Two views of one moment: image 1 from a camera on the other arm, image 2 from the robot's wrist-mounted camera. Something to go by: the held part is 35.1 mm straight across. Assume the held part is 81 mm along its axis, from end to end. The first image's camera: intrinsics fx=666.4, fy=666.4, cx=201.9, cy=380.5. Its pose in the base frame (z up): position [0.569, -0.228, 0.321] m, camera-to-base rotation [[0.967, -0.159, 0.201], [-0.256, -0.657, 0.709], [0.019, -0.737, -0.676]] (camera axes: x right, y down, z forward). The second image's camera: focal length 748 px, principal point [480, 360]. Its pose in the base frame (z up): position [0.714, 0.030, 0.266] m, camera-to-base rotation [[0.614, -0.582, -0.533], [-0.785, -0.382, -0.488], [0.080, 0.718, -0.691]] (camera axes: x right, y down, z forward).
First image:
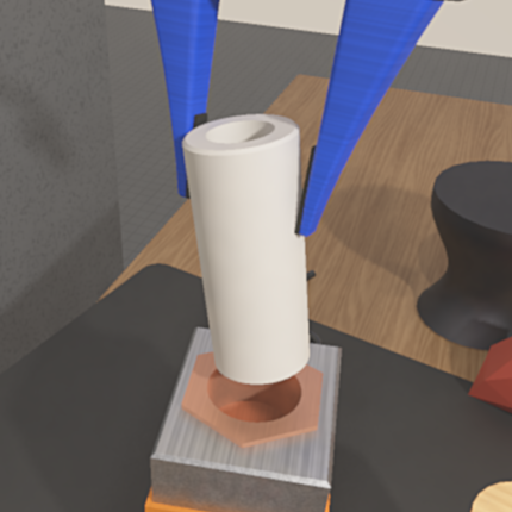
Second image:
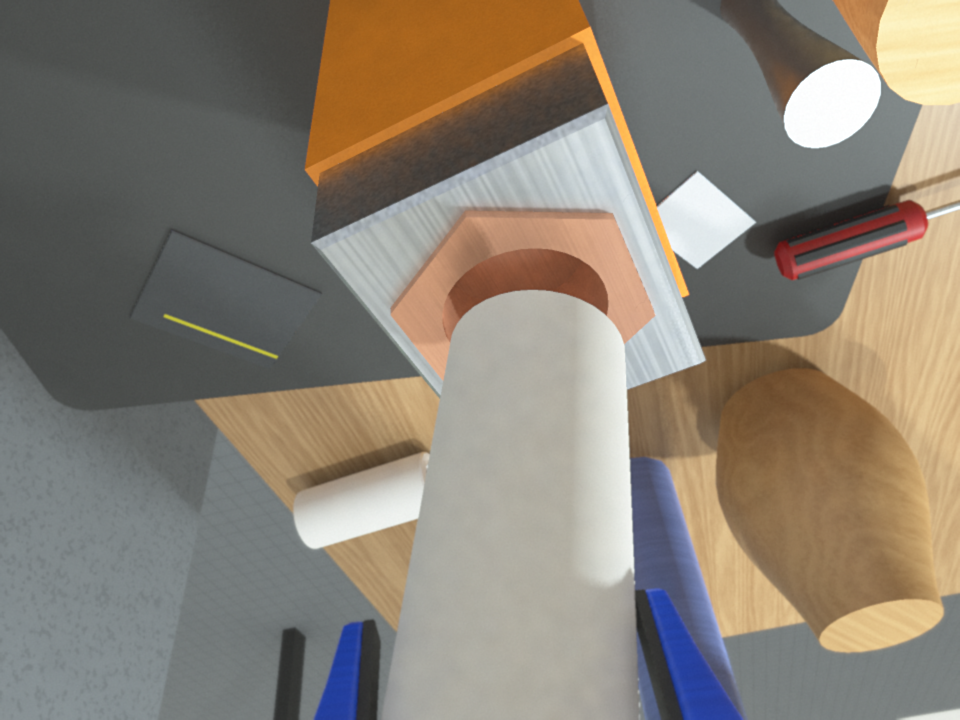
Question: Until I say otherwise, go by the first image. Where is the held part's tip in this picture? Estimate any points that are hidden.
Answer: [261, 355]
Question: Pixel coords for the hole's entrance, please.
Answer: [254, 388]
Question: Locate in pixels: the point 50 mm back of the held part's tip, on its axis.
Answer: [249, 229]
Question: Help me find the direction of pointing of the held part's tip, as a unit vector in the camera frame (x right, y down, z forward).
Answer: [0.13, 0.80, 0.59]
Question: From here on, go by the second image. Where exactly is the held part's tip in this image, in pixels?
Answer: [536, 356]
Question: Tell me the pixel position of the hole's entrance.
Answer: [525, 315]
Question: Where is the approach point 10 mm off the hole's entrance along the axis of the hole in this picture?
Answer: [531, 347]
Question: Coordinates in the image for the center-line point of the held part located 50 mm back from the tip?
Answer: [519, 586]
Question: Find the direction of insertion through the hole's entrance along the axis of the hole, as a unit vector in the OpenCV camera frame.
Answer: [-0.08, -0.72, 0.69]
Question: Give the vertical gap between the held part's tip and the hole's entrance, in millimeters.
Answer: 15.0 mm
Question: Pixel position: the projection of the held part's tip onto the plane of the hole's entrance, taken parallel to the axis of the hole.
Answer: [527, 306]
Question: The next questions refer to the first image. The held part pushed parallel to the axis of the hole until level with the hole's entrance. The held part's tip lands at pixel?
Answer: [258, 384]
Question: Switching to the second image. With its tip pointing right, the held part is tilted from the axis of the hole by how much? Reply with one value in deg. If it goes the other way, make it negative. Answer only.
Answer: 10
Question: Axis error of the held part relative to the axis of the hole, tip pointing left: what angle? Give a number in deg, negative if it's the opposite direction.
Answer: -10
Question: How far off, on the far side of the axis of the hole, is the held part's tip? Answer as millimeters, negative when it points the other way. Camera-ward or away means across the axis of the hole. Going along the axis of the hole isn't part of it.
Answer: -2.5
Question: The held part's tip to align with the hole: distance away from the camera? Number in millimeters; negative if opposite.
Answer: 2.5
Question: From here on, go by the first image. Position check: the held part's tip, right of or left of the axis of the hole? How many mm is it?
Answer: Right, 1.5 mm
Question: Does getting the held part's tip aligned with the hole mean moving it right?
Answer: No
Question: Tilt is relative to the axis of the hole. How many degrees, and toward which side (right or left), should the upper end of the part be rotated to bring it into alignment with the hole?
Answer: 9° to the right
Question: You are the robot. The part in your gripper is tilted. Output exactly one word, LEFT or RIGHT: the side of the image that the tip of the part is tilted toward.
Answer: RIGHT
